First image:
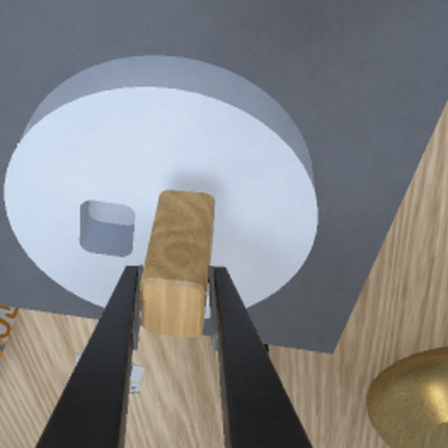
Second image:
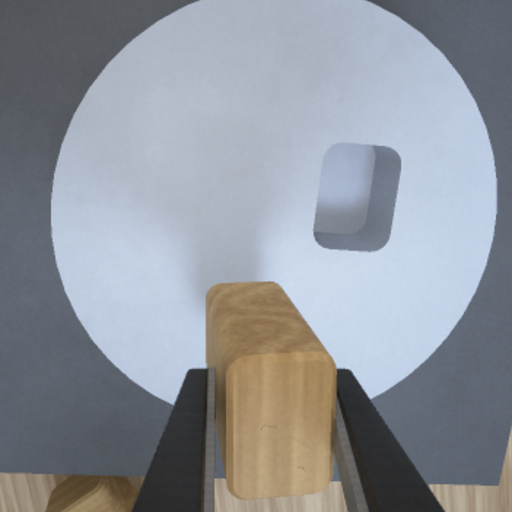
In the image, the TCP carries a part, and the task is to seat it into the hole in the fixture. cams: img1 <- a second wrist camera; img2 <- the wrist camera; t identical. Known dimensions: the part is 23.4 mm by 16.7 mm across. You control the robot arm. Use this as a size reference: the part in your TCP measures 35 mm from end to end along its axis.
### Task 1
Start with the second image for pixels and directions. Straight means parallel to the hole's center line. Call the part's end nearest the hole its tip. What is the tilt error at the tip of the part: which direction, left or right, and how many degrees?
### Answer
Left, 2°
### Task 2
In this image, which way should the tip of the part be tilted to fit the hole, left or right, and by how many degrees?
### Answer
Right, 2 degrees
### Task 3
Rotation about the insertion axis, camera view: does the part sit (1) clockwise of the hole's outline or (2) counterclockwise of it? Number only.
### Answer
2
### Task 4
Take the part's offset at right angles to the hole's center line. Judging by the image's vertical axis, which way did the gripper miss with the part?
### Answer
Down
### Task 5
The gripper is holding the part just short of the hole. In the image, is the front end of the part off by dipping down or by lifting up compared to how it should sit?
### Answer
down
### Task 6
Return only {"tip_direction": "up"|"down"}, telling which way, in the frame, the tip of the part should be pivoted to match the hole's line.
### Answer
{"tip_direction": "up"}
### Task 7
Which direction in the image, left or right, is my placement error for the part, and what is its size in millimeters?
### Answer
Left, 29.6 mm
